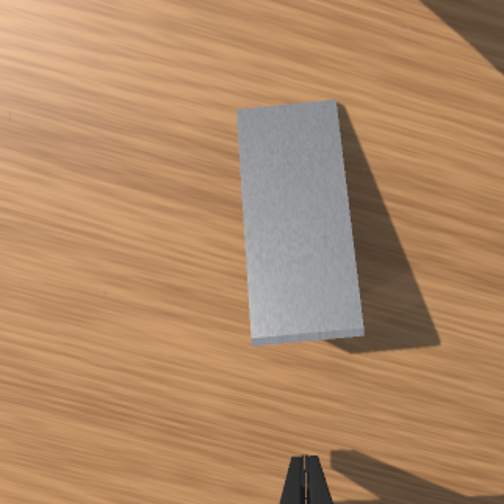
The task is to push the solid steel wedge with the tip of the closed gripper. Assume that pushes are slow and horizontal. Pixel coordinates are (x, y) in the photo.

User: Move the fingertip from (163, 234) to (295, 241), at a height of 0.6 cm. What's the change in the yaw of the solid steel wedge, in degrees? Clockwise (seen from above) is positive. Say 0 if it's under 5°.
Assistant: 0
